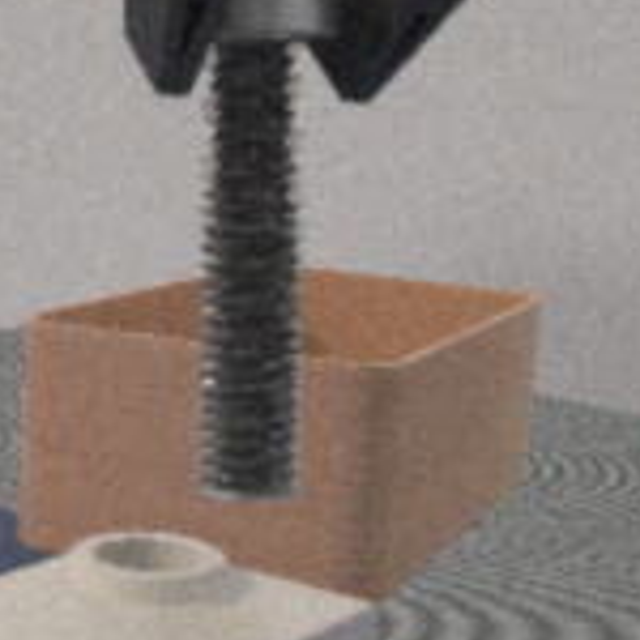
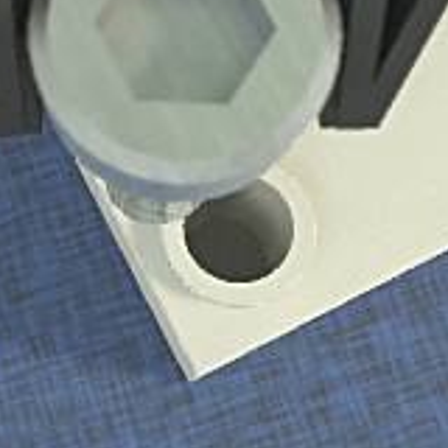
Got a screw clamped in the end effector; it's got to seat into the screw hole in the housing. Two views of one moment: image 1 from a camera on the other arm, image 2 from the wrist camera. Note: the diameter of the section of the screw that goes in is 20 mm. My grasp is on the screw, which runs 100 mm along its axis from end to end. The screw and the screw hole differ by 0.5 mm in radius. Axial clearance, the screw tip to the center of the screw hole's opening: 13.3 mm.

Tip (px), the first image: [247, 491]
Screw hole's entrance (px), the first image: [148, 554]
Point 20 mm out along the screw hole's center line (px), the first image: [154, 450]
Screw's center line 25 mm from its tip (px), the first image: [249, 357]
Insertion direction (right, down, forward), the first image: [-0.05, 0.98, 0.20]
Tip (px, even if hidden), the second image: [155, 172]
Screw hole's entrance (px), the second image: [238, 227]
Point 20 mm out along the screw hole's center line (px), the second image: [245, 211]
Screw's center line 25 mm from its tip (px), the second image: [160, 149]
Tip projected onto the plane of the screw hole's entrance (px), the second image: [156, 185]
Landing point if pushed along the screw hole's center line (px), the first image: [242, 560]
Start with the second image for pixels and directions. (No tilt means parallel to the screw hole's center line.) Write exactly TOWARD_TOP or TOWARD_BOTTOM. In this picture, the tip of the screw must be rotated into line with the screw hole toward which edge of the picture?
TOWARD_BOTTOM
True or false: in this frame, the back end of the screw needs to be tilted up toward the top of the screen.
True
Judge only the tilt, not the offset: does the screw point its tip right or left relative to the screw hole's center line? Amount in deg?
2 degrees left
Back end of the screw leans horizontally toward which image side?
Right
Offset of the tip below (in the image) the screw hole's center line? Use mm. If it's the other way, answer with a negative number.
-8
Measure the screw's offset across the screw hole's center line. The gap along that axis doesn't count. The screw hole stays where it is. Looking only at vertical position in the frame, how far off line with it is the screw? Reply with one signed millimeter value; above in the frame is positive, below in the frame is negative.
+8 mm
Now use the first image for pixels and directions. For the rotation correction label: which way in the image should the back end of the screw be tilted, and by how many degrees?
Right, 3°
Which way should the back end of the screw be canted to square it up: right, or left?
It should be canted right.
